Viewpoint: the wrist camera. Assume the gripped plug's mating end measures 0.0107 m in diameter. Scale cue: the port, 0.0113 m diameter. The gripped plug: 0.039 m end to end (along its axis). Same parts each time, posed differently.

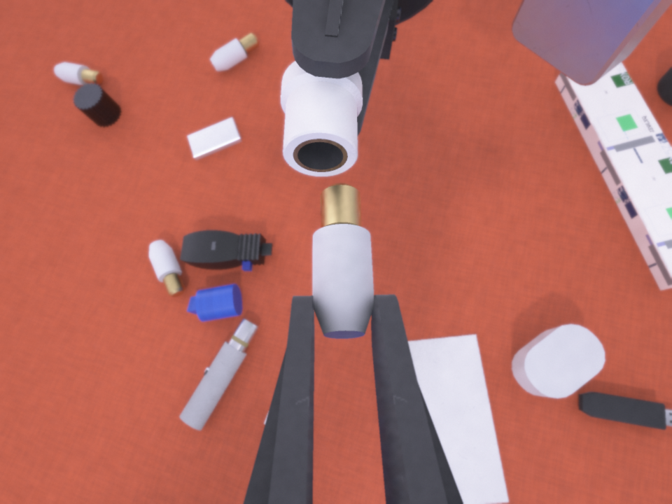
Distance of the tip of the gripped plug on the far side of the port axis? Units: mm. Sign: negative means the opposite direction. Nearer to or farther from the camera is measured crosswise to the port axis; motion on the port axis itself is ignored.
+12
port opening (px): [320, 156]
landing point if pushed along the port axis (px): [340, 183]
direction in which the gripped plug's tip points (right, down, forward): [-0.02, -0.92, 0.39]

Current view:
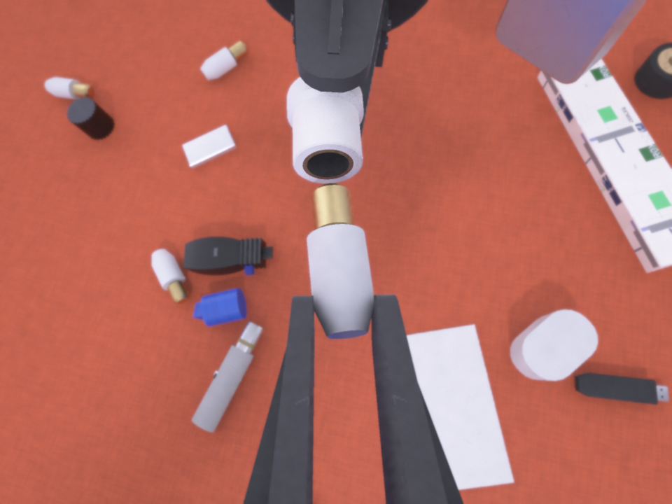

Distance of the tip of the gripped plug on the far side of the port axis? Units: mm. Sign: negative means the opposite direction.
+5
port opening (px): [328, 165]
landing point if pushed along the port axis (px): [329, 175]
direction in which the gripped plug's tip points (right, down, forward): [-0.11, -0.92, 0.38]

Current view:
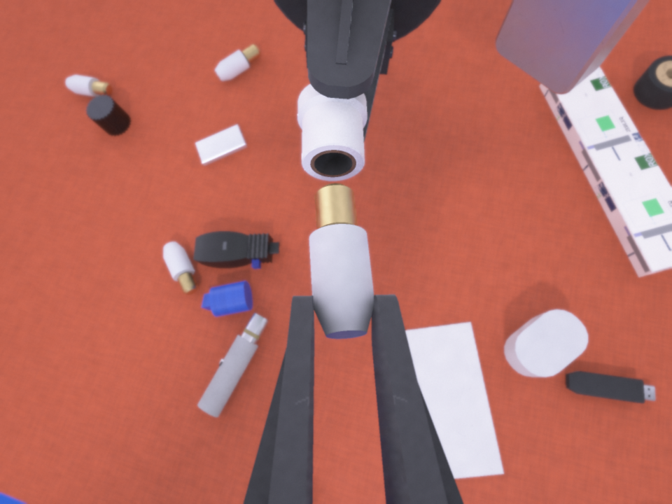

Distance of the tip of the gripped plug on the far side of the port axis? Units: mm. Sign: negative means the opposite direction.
-4
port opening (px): [333, 164]
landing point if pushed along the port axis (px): [333, 155]
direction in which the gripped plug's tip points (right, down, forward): [-0.08, -0.92, 0.39]

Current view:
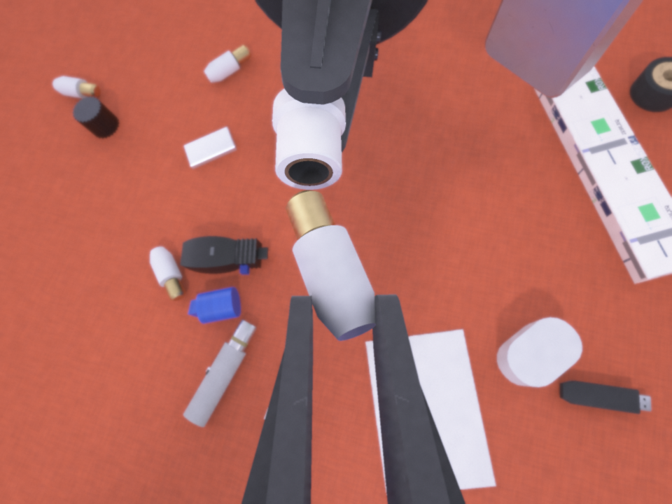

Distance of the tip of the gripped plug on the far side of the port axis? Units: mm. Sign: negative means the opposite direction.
+1
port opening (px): [308, 172]
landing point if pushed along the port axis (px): [303, 174]
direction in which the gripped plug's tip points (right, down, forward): [-0.36, -0.85, 0.39]

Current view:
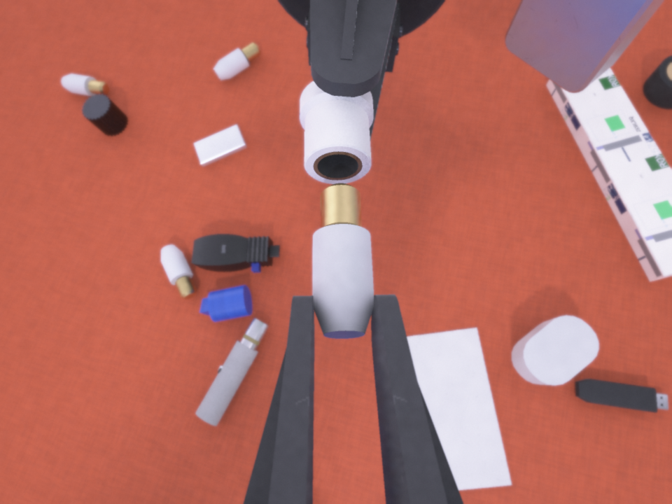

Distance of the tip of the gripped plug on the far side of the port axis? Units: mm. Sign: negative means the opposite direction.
+2
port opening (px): [337, 166]
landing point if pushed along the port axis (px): [339, 170]
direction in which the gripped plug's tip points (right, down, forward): [-0.02, -0.92, 0.39]

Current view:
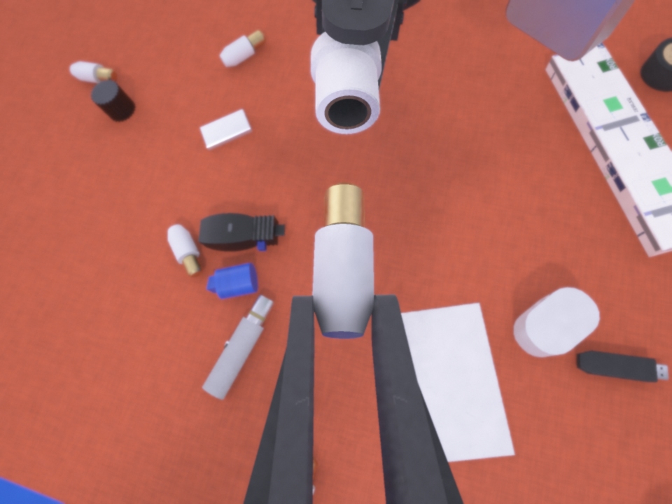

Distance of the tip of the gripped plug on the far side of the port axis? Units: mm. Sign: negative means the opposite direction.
+3
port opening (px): [347, 113]
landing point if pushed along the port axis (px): [342, 121]
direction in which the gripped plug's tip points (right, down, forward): [0.02, -0.93, 0.37]

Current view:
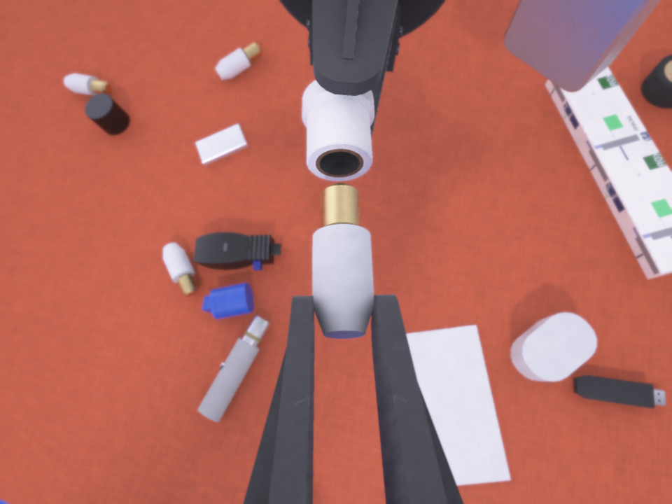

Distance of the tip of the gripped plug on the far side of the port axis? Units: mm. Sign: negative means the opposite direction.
0
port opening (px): [339, 163]
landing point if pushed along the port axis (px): [339, 163]
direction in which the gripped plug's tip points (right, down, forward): [-0.02, -0.92, 0.39]
